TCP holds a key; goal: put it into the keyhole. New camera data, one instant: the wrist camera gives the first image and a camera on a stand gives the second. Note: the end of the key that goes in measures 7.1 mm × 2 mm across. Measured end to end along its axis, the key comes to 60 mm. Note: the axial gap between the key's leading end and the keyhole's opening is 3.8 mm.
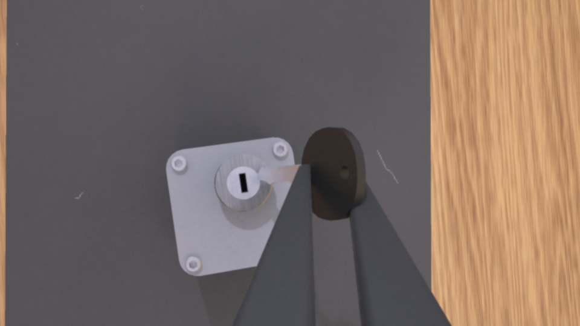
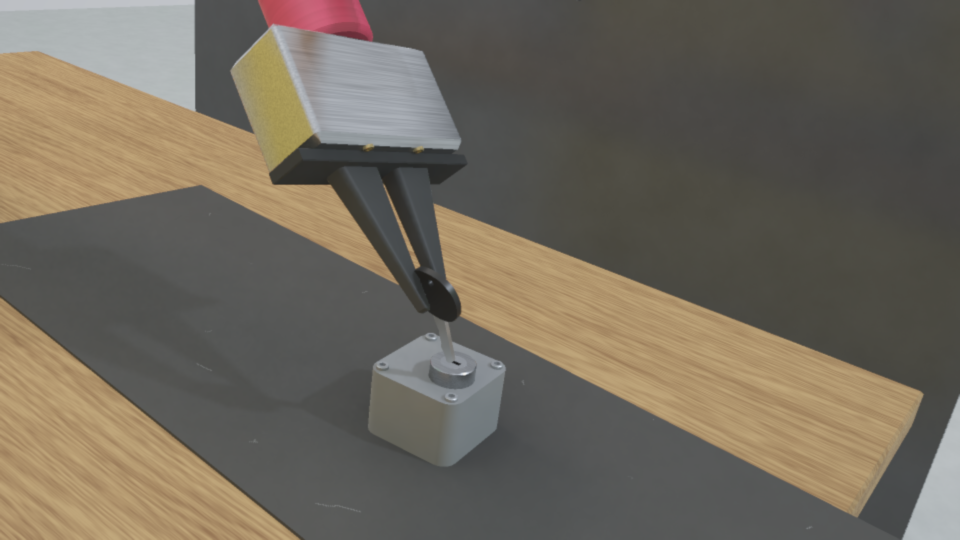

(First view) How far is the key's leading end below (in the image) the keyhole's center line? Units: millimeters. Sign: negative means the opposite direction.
-2
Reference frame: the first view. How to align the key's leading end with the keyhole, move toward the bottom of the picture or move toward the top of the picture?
Down
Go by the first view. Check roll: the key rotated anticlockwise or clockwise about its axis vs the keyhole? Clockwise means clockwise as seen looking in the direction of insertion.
Clockwise
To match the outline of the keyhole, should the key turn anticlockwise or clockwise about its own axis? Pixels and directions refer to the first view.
Anticlockwise
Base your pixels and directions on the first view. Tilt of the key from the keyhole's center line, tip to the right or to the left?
Left
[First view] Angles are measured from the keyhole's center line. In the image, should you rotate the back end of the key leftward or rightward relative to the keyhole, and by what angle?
Leftward, 23.4°
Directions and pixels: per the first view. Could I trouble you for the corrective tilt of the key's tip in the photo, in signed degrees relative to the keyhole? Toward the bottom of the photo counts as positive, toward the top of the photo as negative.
-2.5°
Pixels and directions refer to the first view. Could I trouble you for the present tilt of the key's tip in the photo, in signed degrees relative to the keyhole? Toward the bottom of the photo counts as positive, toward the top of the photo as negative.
+2.5°
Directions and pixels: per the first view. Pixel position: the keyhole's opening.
[243, 182]
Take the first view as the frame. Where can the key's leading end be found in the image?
[259, 177]
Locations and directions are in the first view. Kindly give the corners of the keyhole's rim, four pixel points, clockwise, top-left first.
[238, 173], [245, 172], [248, 192], [241, 193]
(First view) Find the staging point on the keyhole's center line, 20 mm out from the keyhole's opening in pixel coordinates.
[245, 184]
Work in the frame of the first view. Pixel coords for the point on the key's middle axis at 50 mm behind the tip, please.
[339, 173]
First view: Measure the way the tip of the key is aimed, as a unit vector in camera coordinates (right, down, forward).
[-0.52, 0.05, 0.85]
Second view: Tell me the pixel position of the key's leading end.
[449, 361]
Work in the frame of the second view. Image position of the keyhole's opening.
[453, 362]
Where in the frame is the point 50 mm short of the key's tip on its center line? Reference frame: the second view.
[434, 288]
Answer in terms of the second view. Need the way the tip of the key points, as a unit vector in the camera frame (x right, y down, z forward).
[0.11, 0.72, 0.68]
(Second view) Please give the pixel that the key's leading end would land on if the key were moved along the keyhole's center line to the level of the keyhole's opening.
[448, 368]
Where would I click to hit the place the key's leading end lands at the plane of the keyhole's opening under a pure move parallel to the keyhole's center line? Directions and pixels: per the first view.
[259, 176]
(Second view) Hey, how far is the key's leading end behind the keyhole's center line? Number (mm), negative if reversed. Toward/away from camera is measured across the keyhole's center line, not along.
-6
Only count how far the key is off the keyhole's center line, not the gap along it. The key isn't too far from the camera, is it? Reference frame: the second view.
No, it isn't.
